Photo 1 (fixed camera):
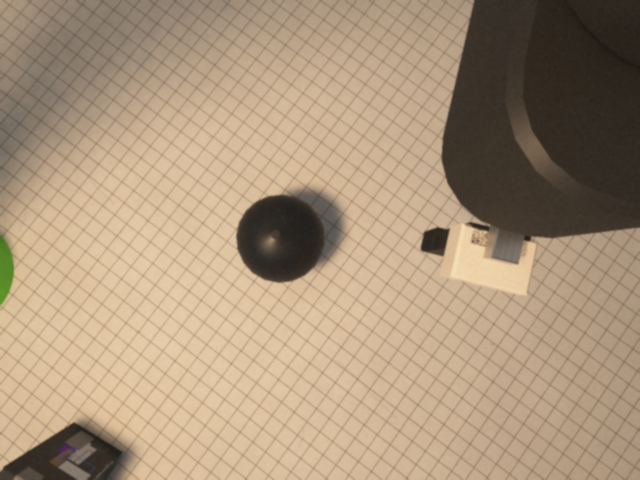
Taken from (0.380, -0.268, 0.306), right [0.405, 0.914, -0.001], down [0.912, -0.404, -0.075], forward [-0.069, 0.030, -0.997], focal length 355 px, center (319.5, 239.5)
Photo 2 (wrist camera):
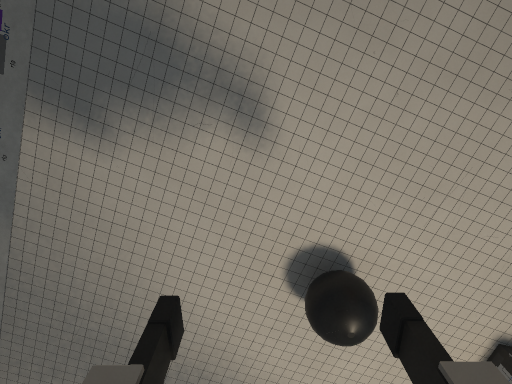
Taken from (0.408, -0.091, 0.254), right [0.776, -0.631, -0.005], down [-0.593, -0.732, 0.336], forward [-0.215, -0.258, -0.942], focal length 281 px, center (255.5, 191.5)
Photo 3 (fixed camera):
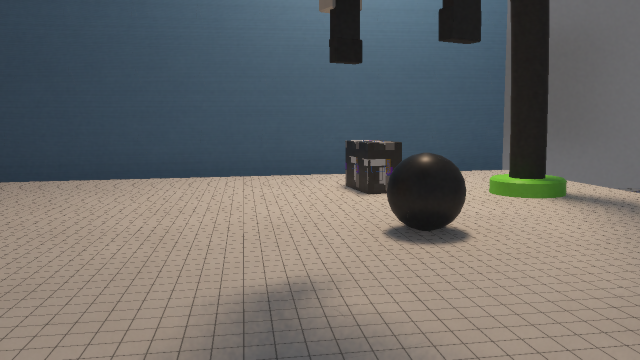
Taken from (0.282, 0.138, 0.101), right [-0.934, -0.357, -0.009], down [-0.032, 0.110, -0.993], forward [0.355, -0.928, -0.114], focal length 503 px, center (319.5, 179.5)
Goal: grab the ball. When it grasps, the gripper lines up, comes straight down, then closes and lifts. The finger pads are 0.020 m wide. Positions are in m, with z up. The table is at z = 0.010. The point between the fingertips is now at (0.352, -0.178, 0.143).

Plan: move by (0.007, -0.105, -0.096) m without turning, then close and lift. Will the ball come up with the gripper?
Yes.

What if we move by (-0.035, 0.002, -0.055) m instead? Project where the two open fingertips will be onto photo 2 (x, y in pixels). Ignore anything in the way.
(163, 278) and (302, 276)
